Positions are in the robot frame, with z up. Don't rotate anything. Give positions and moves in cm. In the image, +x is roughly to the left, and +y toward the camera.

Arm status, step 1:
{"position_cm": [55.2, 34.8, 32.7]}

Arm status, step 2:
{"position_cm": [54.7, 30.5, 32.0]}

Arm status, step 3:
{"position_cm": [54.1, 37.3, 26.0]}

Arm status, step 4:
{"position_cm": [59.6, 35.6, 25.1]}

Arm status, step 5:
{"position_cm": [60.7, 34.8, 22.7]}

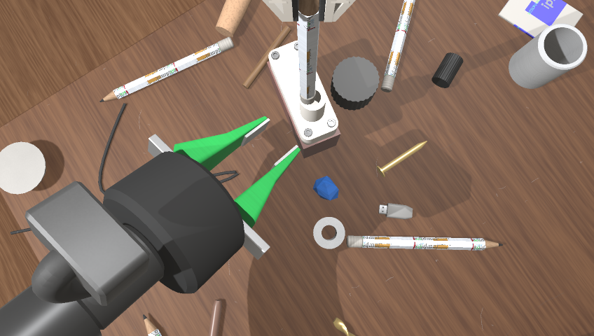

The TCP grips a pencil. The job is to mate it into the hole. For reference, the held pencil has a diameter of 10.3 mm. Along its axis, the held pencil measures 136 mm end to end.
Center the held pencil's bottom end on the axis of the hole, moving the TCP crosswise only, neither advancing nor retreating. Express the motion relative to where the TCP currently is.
[-0.3, -0.1, 0.0]
